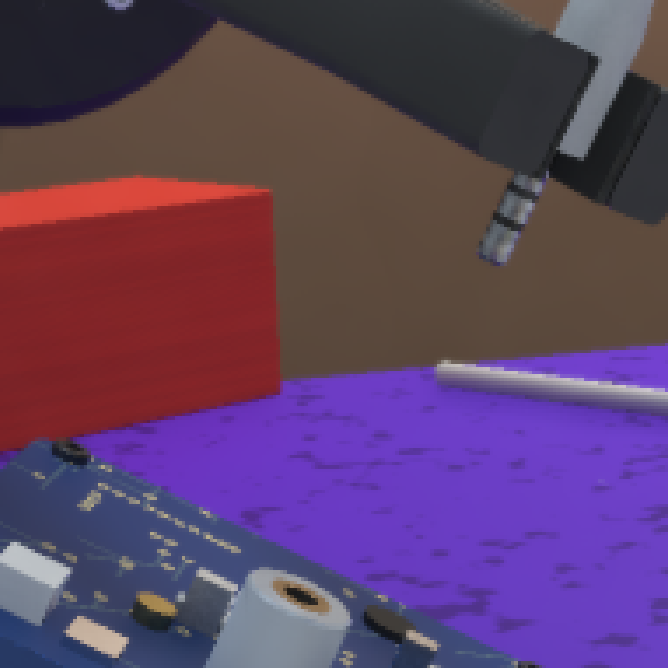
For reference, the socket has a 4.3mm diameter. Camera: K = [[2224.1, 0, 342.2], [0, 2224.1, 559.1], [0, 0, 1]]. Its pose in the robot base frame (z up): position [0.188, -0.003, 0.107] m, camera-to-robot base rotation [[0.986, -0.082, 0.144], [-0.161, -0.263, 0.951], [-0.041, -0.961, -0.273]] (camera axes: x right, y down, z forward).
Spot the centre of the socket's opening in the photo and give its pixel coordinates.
(300, 596)

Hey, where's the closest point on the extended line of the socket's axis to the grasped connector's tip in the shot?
(467, 250)

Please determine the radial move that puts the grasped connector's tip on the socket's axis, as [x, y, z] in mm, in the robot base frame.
[-2.2, 0.4, 1.2]

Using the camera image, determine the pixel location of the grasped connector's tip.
(488, 260)

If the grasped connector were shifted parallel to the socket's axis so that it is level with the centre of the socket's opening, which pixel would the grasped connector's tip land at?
(321, 605)

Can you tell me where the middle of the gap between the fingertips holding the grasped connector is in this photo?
(599, 133)

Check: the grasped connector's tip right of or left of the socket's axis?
Right

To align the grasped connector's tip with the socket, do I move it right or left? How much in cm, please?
Left, 0.3 cm

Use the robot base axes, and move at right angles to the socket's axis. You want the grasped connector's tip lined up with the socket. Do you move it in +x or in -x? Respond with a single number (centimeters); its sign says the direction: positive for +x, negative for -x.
-0.2

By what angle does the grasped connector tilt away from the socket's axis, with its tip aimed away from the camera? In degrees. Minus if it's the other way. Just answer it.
0

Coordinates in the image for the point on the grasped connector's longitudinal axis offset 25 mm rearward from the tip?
(594, 43)
